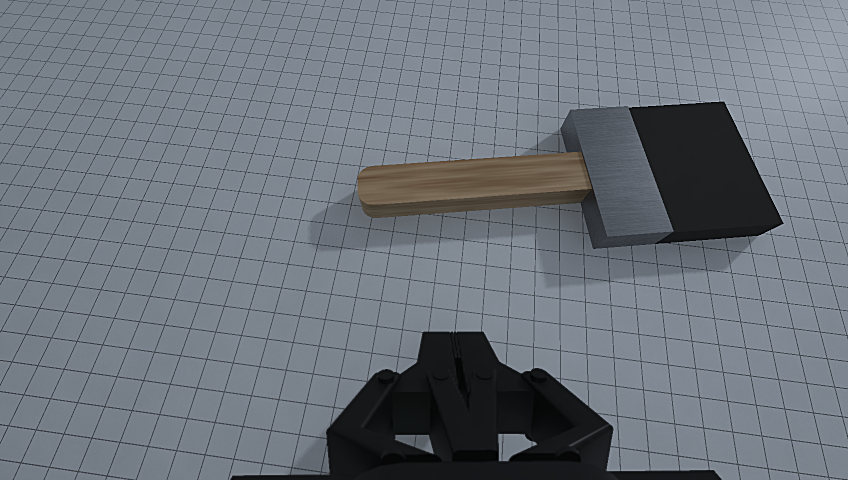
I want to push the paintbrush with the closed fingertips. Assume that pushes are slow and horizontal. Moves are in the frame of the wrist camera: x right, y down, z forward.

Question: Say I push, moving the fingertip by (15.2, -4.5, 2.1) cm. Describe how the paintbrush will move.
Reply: It slides along with almost no turn.
